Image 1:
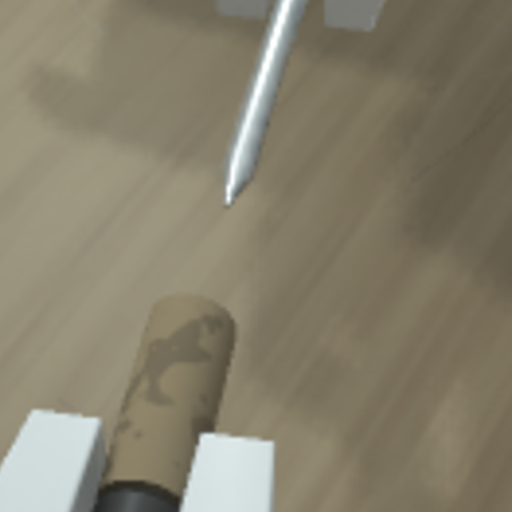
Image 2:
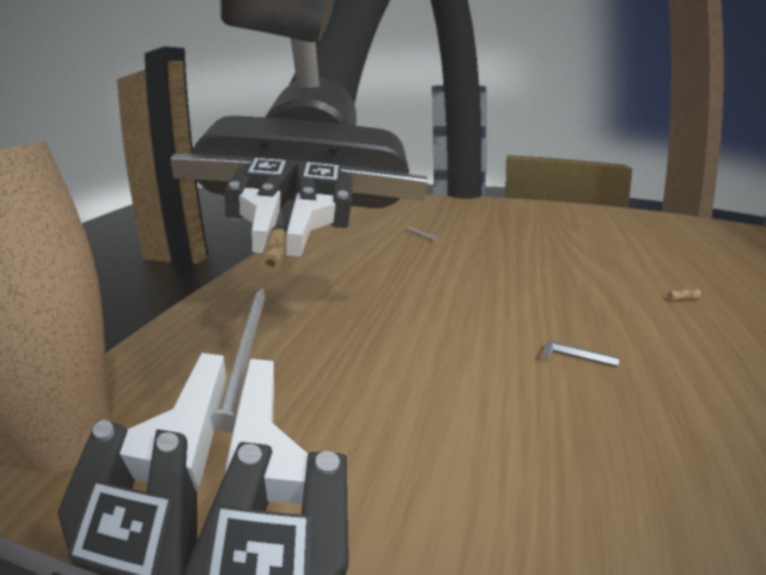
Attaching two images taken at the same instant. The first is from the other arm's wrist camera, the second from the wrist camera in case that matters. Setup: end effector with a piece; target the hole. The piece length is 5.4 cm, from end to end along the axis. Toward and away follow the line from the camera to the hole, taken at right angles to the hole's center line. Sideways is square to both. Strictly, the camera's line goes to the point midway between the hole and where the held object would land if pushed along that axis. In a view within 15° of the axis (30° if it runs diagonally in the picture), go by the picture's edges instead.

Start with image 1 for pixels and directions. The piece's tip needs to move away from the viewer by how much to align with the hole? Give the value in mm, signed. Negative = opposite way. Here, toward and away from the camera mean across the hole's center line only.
0.1
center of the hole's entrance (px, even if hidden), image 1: (193, 326)
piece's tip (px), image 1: (226, 206)
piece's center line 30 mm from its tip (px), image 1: (283, 25)
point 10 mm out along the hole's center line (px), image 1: (215, 245)
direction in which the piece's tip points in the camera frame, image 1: [0.00, 0.66, -0.75]
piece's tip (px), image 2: (262, 288)
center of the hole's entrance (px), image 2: (270, 263)
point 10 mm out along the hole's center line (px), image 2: (265, 279)
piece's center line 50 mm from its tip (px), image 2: (228, 410)
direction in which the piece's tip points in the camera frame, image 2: [-0.06, -0.57, 0.82]
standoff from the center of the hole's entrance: 15.3 mm
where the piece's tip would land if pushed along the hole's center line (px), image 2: (270, 263)
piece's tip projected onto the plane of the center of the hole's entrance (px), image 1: (193, 325)
